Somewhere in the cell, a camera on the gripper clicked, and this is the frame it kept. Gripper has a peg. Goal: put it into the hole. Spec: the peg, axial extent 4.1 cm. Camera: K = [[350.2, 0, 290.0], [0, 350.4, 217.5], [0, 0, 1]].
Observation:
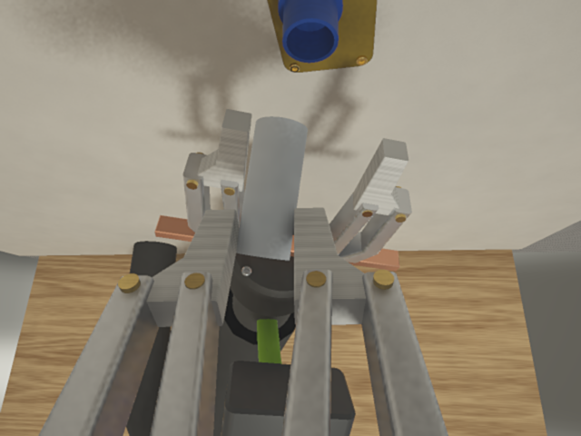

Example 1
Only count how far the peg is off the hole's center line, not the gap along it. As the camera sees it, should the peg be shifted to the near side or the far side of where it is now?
the far side
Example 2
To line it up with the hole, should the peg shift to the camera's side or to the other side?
the other side
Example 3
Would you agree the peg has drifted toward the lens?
Yes
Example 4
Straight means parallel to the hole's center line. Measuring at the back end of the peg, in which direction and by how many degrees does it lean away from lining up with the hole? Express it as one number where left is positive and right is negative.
+7°
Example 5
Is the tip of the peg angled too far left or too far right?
Too far right
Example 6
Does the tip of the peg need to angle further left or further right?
Further left
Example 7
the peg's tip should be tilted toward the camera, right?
no
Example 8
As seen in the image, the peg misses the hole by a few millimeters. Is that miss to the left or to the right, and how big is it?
To the left, 9.2 mm
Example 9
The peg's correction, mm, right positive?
9.2 mm
